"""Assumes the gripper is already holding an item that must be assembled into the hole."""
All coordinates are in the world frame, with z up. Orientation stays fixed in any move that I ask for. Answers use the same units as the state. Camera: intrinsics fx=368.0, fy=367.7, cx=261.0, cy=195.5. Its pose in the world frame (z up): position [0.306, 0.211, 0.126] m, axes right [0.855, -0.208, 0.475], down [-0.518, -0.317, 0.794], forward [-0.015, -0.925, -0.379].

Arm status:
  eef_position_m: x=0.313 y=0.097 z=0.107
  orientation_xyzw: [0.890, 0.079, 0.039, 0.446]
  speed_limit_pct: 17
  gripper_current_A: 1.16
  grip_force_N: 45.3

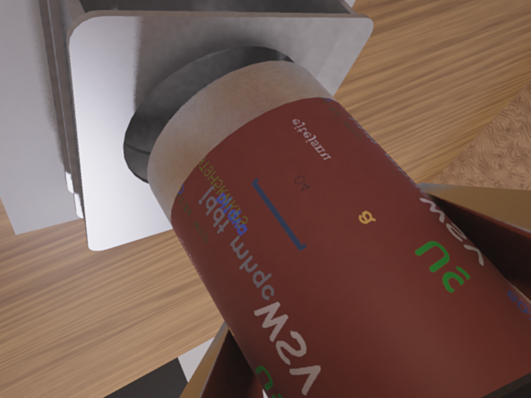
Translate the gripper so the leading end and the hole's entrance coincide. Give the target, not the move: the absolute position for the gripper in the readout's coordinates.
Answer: x=0.310 y=0.096 z=0.099
